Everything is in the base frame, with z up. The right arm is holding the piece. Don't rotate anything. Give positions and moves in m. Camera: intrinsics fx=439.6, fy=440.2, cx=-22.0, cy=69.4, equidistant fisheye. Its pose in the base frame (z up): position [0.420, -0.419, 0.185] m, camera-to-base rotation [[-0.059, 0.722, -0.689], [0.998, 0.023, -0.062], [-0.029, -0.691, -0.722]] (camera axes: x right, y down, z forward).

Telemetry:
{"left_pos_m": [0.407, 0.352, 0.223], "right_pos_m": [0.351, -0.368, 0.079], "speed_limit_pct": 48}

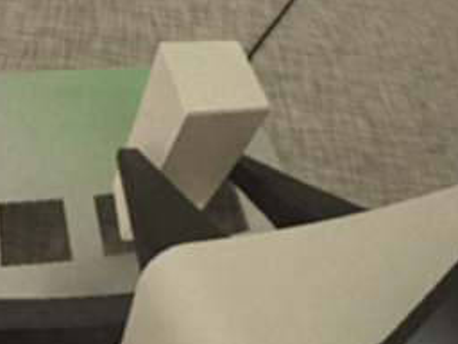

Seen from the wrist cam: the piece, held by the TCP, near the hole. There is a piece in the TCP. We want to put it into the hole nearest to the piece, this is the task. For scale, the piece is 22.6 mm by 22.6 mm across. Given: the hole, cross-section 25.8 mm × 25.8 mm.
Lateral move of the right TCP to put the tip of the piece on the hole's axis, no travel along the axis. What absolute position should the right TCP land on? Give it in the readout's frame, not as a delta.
[0.351, -0.371, 0.079]

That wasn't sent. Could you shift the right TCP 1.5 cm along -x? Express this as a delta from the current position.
[-0.015, 0.000, 0.000]
